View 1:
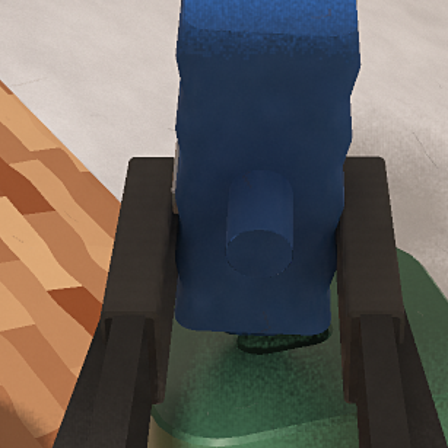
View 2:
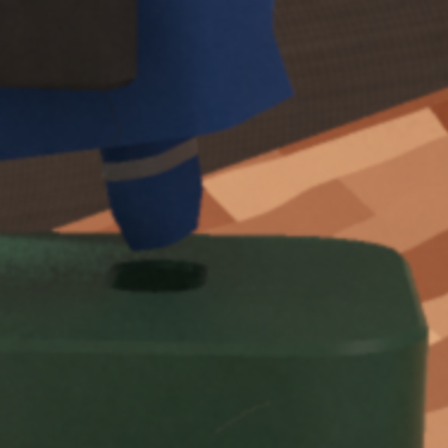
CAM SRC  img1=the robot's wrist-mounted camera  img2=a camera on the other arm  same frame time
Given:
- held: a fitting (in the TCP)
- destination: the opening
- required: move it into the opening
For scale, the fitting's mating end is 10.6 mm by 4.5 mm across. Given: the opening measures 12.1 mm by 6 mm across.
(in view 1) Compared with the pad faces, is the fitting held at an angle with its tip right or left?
left
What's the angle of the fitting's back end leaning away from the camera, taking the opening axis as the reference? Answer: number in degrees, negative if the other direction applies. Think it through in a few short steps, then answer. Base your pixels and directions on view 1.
If it were straight, the fitting would be seen about 53° from end-on
It's seen about 44° from end-on
Its back end leans 53 - 44 = 9° closer to the camera, so its tip points farther from the camera
Answer: -9
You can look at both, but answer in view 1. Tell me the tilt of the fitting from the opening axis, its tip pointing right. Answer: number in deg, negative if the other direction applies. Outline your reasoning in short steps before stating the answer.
Tip at (251, 325)
30 mm back along its center line: (262, 139)
If it were straight, that would be at (246, 115)
The difference has a component of 15.3 px right
At about 8.85 px/mm, that's 15.3 / 8.85 = 1.7 mm
Its back end leans asin(1.7 / 30) = 3° that way, so its tip points left
Answer: -3
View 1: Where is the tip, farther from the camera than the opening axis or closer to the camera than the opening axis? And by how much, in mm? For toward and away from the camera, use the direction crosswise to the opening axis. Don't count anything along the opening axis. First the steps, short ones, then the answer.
View 1: tip at (251, 325), opening at (283, 333)
View 2: tip at (164, 238), opening at (156, 275)
Let g be the gap along the axis, d the offset away from view 1's camera, and s the offset to the right in view 1
s ≈ -4.0 mm
In view 1 it looks 1.0 mm out along the axis: 0.8 g + 0.6 d + 0.01 s = 1.0
In view 2 it looks 0.5 mm across the axis (right is positive): 0.94 d - 0.34 s = 0.5
Solving: g = 2.0 mm, d = -0.9 mm
Answer: 0.9 mm closer
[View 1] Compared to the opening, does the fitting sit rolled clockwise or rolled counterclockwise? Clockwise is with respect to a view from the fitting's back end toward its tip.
clockwise
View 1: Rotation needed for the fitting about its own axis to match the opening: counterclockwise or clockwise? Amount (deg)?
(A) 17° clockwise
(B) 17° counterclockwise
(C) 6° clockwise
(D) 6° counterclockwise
B
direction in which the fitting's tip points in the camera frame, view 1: [-0.06, 0.73, 0.68]
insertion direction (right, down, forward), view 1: [0.00, 0.83, 0.56]
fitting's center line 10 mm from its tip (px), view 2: (140, 97)
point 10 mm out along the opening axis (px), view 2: (157, 129)
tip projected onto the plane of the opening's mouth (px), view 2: (164, 265)
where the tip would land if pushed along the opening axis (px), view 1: (251, 337)
